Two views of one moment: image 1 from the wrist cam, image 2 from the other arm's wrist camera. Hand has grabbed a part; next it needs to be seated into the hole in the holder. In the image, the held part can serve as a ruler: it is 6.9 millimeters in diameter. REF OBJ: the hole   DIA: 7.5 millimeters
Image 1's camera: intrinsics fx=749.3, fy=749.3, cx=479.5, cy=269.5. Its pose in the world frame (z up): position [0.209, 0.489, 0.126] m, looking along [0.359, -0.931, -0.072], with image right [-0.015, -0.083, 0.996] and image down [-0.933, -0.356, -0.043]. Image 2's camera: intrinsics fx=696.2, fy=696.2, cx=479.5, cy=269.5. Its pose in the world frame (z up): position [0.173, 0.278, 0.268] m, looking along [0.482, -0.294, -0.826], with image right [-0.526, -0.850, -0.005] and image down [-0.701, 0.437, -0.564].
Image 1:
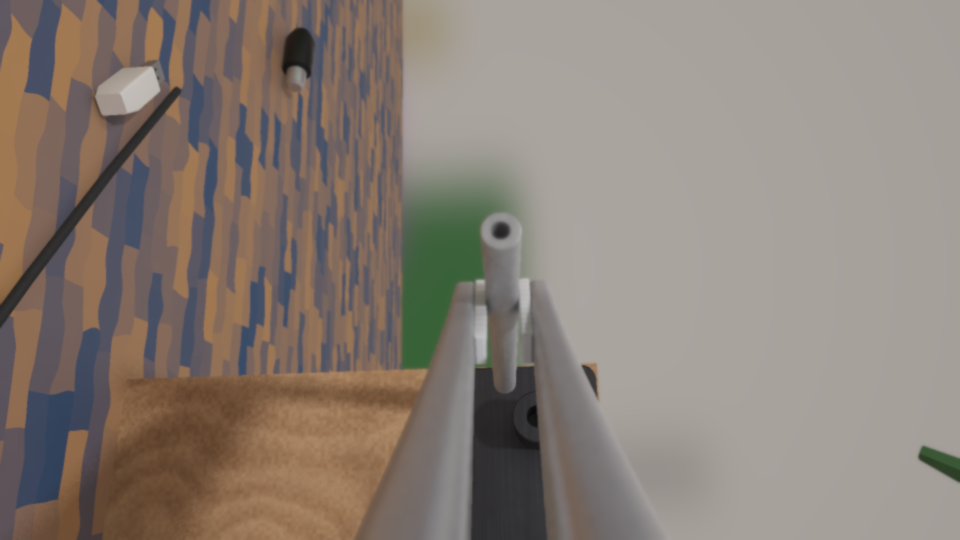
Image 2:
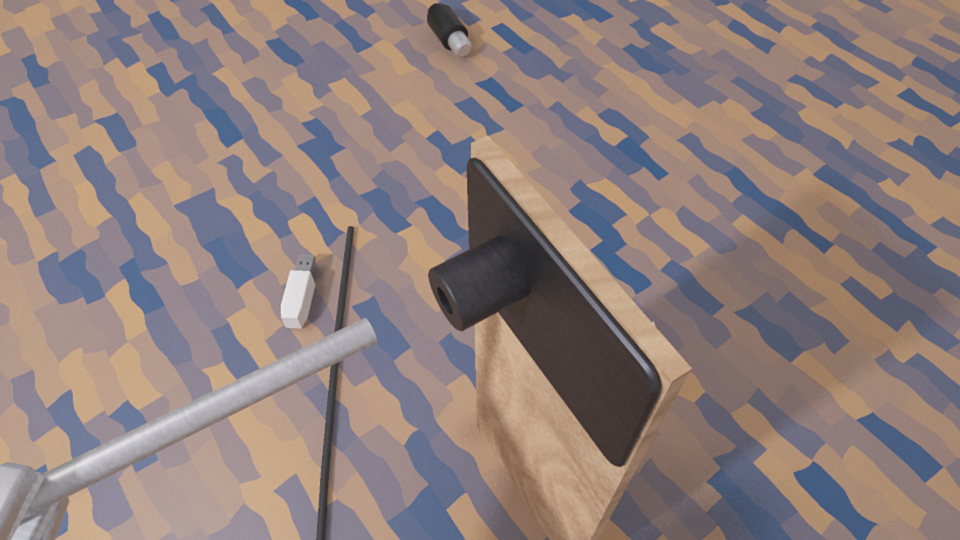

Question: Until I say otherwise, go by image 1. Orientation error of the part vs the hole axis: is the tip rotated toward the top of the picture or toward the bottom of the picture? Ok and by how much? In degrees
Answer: 0 degrees
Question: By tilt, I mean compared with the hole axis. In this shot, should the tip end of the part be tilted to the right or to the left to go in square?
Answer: It should be tilted to the right.
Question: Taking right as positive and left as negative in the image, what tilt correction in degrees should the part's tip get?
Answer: 3°
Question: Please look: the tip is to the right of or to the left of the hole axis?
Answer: Left
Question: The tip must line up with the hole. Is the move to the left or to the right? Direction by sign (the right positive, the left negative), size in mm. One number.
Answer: +9.9
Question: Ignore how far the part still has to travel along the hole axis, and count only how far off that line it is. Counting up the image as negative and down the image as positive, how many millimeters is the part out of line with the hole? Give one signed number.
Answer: -7.6 mm
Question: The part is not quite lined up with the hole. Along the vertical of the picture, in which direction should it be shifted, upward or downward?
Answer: Downward
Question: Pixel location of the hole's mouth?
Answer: [537, 416]
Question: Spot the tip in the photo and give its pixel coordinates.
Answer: [504, 382]
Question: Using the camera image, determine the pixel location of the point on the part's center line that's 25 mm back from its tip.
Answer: [504, 363]
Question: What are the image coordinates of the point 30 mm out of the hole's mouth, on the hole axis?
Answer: [536, 398]
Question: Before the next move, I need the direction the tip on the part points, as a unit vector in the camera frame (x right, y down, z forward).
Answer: [0.04, 0.35, 0.93]
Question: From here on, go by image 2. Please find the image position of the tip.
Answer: [371, 330]
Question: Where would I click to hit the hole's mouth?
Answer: [444, 300]
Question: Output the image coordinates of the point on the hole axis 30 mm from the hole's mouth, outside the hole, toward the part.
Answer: [330, 360]
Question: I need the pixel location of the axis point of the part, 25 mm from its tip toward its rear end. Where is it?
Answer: [276, 376]
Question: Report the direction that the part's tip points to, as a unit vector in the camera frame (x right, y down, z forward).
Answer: [0.85, -0.41, 0.33]
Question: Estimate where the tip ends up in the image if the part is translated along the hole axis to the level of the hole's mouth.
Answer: [431, 299]
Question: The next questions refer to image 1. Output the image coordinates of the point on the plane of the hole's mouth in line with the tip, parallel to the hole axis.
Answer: [507, 393]
